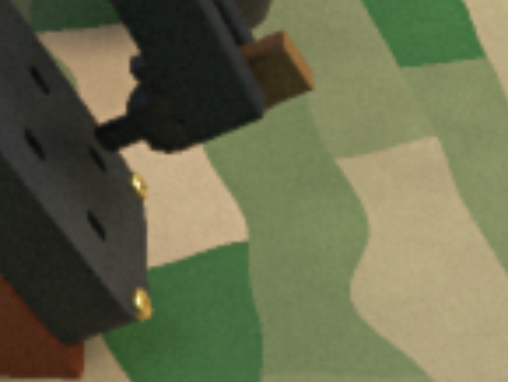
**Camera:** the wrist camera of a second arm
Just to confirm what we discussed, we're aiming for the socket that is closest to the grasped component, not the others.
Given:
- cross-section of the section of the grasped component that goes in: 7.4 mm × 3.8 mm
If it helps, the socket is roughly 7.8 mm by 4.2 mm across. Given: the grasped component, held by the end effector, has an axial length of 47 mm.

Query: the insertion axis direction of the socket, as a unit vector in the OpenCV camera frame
[-0.86, 0.37, 0.36]
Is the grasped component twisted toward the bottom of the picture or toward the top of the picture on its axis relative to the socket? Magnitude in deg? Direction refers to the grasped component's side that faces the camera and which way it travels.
Unclear from this view: probably between 20° up and 29° down. A closer look or another angle would help.
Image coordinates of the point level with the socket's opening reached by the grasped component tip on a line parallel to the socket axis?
(89, 145)
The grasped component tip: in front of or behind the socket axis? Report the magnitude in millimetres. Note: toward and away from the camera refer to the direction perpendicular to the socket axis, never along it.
Unclear from this view: somewhere between 9 mm in front and 2 mm behind. I'd look again from closer, or from another side.
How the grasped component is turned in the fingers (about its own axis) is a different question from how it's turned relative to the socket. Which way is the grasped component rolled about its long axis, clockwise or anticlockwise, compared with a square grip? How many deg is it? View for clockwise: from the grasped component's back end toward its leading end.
Hard to tell from this view: probably between 15° clockwise and 33° anticlockwise. I'd look again from closer, or from another side.
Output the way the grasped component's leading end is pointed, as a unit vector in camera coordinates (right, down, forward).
[-0.82, 0.35, 0.45]
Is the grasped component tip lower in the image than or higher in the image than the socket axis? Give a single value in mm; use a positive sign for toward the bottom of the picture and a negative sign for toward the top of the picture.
-3
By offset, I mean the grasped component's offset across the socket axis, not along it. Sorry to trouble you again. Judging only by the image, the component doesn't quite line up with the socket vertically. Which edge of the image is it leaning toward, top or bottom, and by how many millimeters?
Top, 3 mm
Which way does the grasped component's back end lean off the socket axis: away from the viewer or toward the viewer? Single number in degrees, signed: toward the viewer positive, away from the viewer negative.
5
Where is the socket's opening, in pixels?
(97, 158)
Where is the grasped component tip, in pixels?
(101, 140)
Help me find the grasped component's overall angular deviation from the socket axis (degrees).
5°
